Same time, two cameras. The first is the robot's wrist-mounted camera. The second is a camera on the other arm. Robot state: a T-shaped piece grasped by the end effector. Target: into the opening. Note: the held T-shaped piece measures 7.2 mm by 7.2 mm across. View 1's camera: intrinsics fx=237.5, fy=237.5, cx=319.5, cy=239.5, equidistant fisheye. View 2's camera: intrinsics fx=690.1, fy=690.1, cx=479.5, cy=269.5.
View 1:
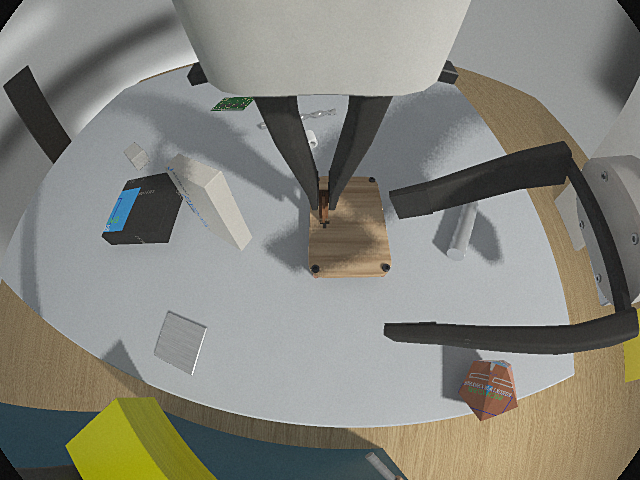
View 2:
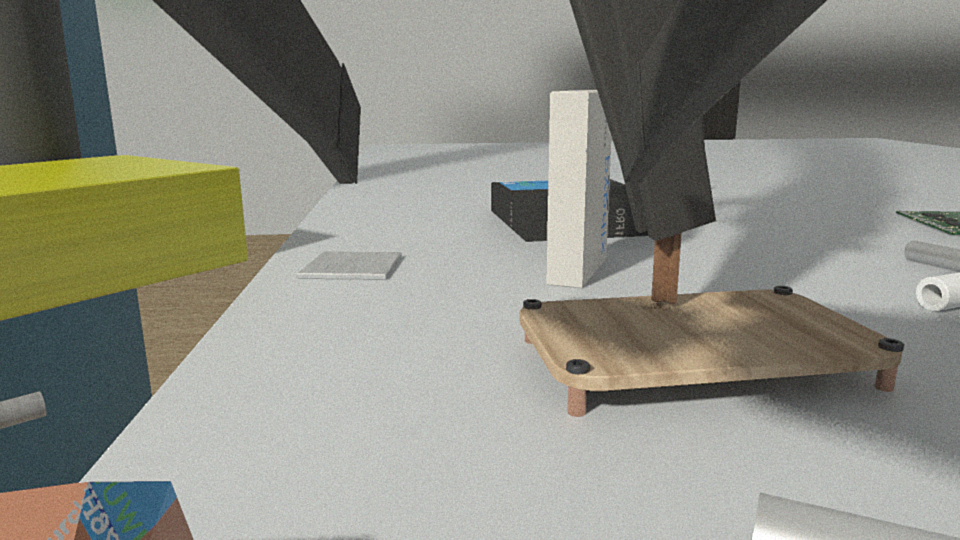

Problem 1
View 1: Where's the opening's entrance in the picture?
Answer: (324, 224)

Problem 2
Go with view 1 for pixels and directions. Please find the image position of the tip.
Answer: (323, 220)

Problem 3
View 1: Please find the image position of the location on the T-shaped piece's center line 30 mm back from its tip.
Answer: (323, 196)

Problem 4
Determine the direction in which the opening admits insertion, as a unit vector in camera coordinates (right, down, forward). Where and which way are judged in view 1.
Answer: [0.01, 0.50, 0.86]

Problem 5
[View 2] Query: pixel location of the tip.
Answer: (662, 301)

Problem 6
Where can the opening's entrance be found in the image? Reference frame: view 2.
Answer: (654, 306)

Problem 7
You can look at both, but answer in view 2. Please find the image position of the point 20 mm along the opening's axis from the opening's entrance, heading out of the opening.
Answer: (658, 249)

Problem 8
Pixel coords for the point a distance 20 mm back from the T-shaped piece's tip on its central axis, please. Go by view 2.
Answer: (666, 244)

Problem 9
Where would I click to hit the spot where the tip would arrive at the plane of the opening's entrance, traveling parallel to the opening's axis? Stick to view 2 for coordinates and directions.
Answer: (661, 305)

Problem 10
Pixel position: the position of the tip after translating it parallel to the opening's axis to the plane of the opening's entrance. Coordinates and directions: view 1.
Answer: (323, 221)

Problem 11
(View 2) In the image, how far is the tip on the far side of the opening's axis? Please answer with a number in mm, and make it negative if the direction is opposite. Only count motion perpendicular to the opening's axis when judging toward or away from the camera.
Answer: 2.1

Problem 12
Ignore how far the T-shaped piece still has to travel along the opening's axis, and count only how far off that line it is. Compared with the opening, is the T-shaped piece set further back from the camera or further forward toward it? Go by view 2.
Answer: Further back

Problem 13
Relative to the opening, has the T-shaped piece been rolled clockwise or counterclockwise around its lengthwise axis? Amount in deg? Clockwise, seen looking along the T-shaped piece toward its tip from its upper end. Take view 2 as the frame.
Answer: Clockwise, 0.3°

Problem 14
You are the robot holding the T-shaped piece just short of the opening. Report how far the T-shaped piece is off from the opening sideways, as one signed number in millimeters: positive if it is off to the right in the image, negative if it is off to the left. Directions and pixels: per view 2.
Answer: +2.5 mm

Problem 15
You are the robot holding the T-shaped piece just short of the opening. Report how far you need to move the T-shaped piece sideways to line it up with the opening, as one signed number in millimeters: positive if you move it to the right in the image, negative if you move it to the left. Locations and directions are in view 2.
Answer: -2.5 mm

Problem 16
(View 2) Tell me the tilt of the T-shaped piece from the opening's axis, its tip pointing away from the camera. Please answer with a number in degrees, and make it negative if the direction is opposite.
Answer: 0.0
